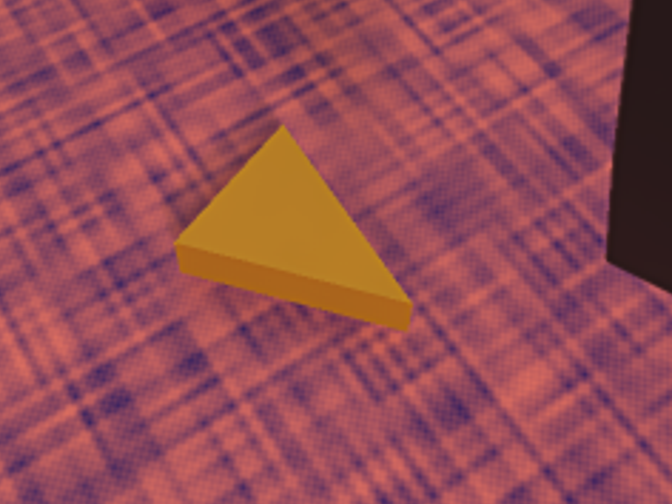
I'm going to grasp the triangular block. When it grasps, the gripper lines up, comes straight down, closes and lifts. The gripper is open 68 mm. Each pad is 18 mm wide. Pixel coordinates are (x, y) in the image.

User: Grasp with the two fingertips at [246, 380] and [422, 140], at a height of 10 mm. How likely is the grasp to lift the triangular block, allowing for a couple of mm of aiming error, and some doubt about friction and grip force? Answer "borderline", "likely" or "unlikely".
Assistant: likely
